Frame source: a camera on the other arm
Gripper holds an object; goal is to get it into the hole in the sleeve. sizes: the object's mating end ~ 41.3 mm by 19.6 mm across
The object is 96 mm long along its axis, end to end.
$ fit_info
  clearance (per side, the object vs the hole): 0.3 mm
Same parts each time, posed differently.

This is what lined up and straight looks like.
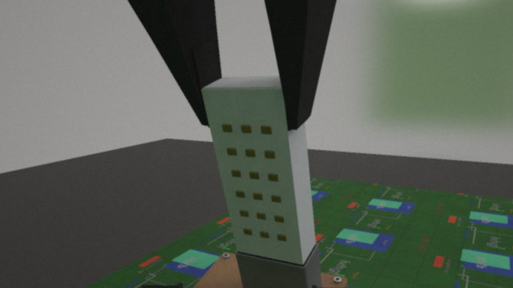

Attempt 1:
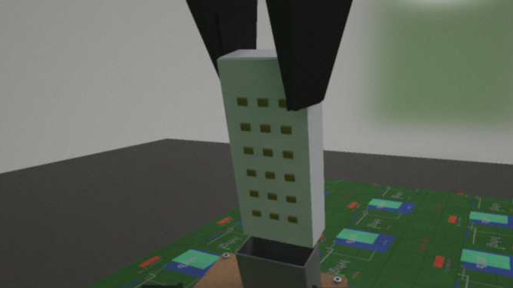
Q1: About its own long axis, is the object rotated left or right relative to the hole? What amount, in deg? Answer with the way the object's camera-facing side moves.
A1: Right, 1°
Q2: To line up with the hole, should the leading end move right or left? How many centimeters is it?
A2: Left, 0.6 cm
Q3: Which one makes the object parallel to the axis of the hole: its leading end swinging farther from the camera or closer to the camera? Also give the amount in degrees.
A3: 0°
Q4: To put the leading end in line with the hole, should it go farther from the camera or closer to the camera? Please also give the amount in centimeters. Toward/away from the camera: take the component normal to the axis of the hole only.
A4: Farther, 0.1 cm
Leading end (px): (284, 232)
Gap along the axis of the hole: 1.1 cm

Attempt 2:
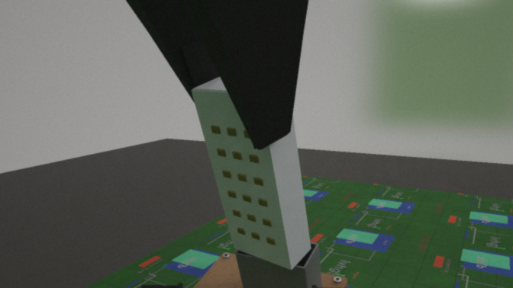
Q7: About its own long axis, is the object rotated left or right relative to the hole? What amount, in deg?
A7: Left, 11°
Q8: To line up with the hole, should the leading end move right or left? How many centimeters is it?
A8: Right, 0.3 cm
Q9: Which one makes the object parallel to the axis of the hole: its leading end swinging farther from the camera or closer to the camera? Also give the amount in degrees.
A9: Closer, 1°
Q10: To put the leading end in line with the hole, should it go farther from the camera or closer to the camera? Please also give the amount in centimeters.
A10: Farther, 0.1 cm
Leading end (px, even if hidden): (271, 249)
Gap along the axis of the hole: 0.1 cm

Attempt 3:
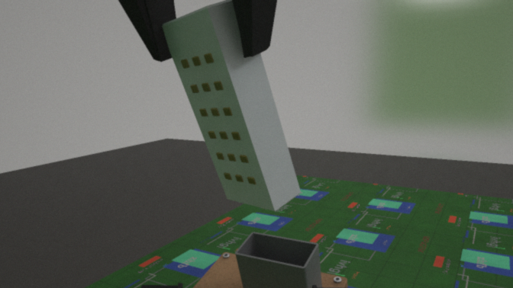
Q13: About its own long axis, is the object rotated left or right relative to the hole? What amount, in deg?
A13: Left, 20°
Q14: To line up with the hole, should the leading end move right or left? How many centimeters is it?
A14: Right, 0.3 cm
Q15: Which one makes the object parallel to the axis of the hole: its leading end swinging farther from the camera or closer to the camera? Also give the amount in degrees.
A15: Farther, 5°
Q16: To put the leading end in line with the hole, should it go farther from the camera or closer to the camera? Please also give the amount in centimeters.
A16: Closer, 0.6 cm
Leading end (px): (262, 197)
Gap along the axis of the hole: 3.2 cm

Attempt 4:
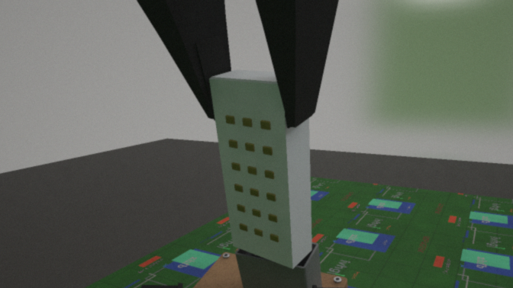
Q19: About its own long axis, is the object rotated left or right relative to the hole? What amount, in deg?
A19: Left, 10°
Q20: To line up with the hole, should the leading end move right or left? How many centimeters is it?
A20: Right, 0.3 cm
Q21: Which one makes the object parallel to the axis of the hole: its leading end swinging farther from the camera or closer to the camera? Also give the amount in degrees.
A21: Farther, 2°
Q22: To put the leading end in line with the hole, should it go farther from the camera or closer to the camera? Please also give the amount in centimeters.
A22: Farther, 0.3 cm
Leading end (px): (271, 249)
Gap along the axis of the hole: 0.3 cm

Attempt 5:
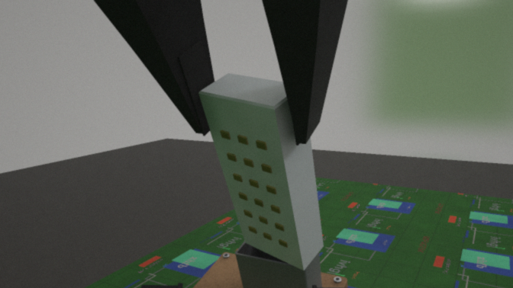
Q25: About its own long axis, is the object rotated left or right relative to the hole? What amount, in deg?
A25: Left, 13°
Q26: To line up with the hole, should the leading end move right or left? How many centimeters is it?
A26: Left, 0.4 cm
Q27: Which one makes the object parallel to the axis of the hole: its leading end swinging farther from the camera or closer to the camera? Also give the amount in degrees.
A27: Closer, 10°
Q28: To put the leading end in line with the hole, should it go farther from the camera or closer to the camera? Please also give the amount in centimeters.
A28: Farther, 0.3 cm
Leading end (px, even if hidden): (283, 245)
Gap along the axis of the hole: 0.4 cm
